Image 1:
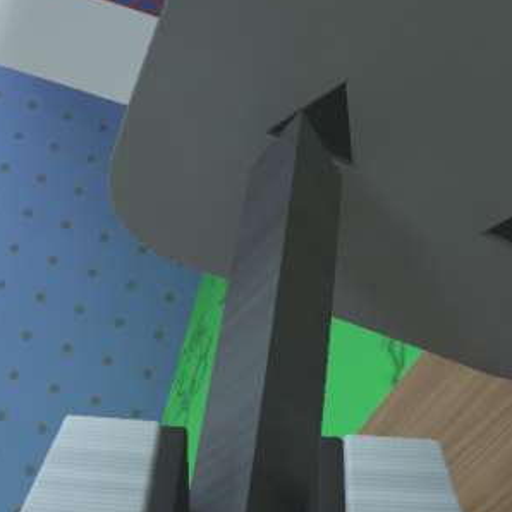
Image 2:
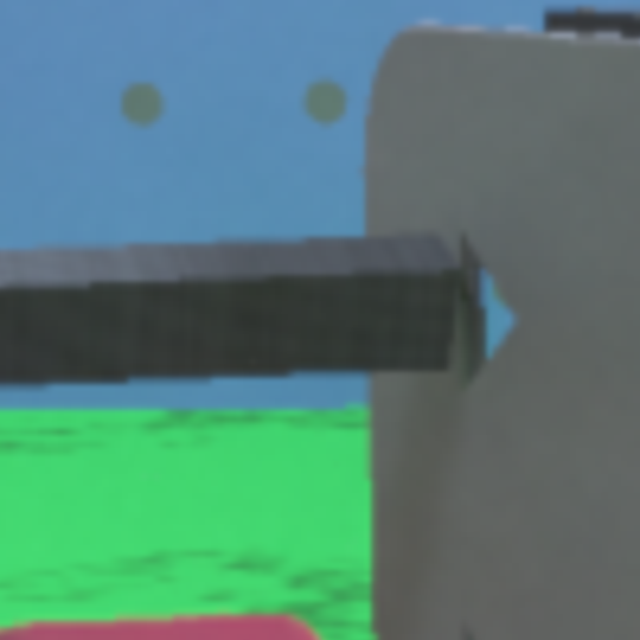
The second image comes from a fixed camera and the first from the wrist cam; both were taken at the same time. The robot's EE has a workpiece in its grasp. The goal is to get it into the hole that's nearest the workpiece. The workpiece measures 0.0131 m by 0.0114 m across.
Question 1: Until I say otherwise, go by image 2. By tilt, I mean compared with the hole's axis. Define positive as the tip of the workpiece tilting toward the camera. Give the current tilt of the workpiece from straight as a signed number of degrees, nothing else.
12
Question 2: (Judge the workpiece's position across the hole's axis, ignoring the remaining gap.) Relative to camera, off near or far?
Far
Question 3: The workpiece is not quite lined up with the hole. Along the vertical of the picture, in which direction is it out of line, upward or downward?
Upward
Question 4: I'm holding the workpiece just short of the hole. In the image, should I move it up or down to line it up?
down
